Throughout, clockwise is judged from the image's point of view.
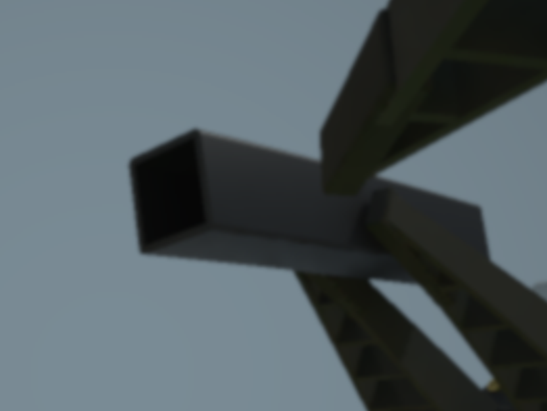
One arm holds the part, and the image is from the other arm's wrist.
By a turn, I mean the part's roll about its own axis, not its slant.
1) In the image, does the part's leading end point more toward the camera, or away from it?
toward
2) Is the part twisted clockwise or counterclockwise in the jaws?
counterclockwise
